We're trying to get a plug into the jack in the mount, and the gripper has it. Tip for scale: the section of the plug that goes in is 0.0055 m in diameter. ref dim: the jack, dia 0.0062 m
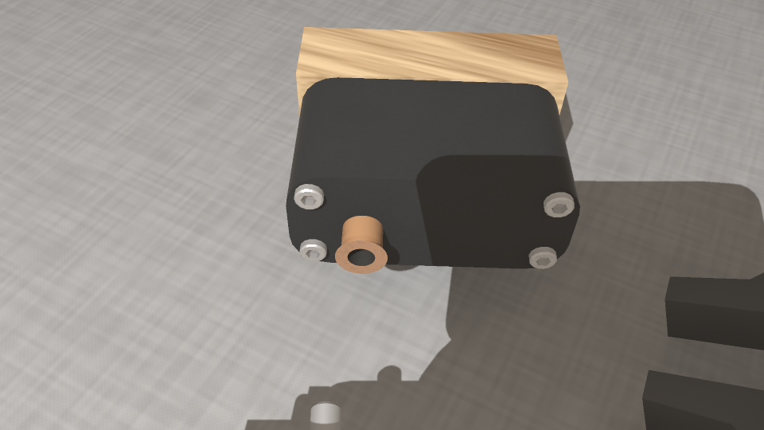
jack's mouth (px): (361, 257)
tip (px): (326, 406)
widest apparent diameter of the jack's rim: 28 px
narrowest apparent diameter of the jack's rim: 17 px
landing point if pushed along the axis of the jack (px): (339, 246)
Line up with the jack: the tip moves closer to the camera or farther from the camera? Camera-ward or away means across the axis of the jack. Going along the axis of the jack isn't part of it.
farther
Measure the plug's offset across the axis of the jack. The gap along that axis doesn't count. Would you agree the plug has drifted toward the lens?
Yes
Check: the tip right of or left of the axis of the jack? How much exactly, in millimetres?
left, 5 mm
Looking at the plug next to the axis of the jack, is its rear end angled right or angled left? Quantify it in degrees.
right, 2.2 deg
